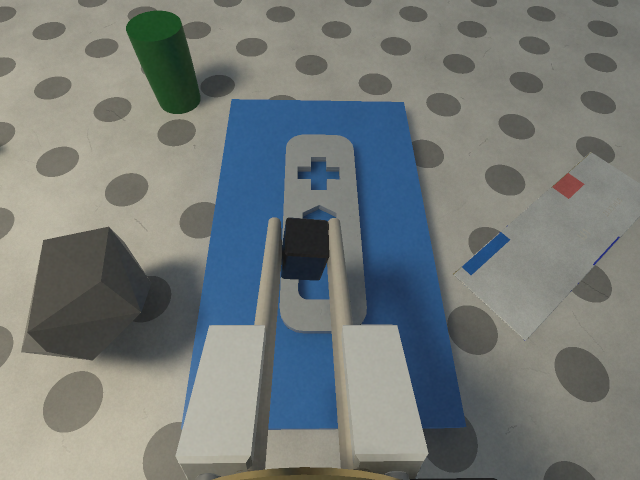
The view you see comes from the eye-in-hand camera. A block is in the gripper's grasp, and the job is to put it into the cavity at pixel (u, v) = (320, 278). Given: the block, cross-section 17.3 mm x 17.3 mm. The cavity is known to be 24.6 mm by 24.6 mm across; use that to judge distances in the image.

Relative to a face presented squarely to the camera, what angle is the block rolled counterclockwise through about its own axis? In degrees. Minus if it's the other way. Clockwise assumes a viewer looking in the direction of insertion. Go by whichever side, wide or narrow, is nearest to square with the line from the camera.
13
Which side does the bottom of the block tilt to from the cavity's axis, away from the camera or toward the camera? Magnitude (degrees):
Toward, 1°
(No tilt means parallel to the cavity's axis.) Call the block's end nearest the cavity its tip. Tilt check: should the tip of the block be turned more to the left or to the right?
right
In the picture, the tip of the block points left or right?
left
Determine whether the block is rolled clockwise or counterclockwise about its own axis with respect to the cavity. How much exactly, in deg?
0°
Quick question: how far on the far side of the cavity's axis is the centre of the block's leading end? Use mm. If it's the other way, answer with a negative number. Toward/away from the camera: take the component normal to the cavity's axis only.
-10.0
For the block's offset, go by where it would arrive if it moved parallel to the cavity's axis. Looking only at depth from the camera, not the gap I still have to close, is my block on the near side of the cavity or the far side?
It's on the near side.
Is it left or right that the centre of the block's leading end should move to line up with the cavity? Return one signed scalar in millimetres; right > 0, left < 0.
10.1
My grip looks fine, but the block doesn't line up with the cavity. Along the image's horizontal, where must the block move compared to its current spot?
To the right of it.
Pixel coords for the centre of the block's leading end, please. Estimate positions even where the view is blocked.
(300, 262)
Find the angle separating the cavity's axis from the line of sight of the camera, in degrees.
24°
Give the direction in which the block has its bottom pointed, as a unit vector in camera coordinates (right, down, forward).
[-0.15, 0.50, 0.86]
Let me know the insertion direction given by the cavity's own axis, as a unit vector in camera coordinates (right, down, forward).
[-0.03, 0.50, 0.87]
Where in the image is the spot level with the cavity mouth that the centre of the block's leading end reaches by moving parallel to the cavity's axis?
(301, 294)
